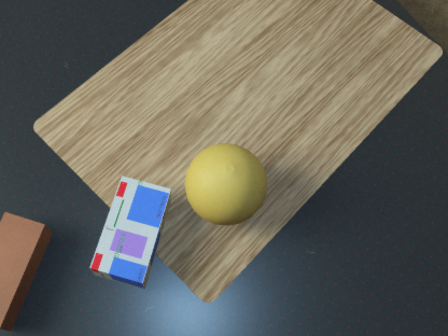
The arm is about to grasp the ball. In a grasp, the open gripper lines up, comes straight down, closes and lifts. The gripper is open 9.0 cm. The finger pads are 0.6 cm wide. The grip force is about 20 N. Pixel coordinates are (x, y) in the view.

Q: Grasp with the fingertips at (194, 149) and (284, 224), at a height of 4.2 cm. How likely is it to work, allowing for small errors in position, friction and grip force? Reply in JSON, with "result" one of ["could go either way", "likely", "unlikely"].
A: {"result": "could go either way"}
